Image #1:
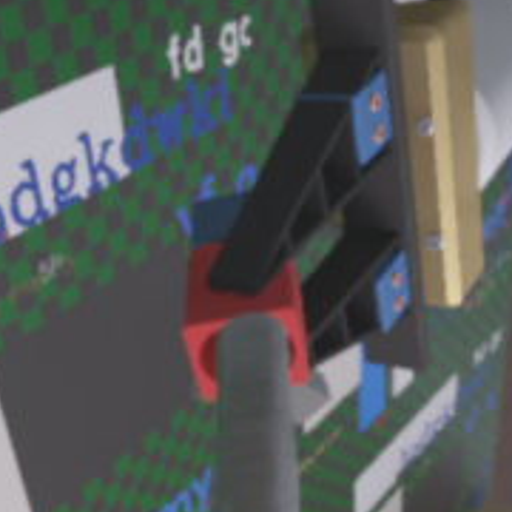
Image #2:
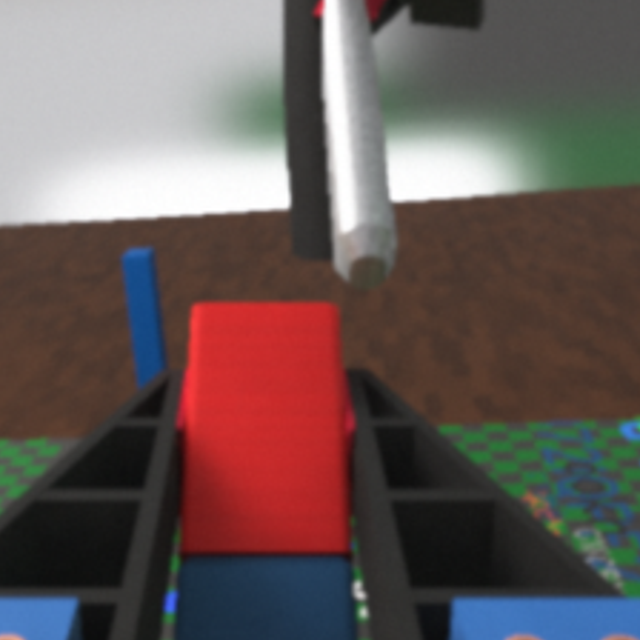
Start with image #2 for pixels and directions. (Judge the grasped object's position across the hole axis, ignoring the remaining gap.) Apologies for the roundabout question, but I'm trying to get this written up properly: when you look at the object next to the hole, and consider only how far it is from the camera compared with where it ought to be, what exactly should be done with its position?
Move it farther from the camera
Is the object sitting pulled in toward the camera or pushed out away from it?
Pulled in toward the camera, 2.9 mm.
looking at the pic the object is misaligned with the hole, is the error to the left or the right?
to the right
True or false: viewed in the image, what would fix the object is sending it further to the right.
False
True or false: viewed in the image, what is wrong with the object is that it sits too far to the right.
True
